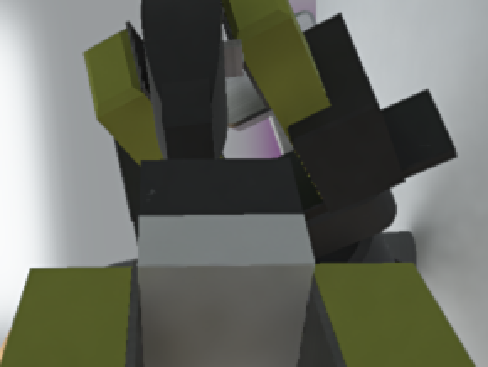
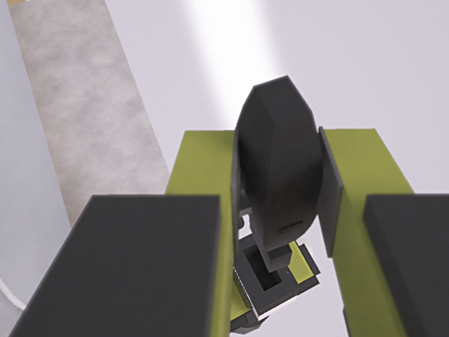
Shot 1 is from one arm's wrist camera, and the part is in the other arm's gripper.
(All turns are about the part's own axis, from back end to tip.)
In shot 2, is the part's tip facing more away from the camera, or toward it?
away
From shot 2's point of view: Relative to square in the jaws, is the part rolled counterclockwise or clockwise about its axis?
counterclockwise
